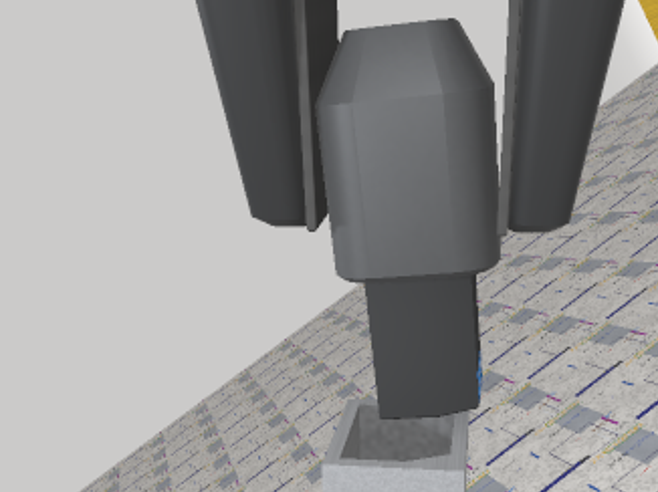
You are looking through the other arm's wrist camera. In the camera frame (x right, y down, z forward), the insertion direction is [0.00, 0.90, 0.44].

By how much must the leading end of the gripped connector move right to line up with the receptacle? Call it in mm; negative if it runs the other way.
-3.5
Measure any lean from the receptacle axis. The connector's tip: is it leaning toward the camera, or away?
toward
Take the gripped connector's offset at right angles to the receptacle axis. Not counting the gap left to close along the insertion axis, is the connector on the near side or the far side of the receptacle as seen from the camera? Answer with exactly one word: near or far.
far
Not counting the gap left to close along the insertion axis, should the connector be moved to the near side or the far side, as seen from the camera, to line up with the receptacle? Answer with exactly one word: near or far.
near
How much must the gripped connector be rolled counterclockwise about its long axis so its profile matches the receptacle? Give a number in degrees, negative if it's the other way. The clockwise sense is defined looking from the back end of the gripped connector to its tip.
0.8
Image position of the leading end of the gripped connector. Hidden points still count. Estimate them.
(434, 395)
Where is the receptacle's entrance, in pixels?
(401, 431)
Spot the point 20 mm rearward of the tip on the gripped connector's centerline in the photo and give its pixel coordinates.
(418, 215)
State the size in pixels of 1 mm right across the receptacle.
9.5
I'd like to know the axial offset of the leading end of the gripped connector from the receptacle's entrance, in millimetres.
1.1
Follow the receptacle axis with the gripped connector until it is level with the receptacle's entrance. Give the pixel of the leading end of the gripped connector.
(433, 404)
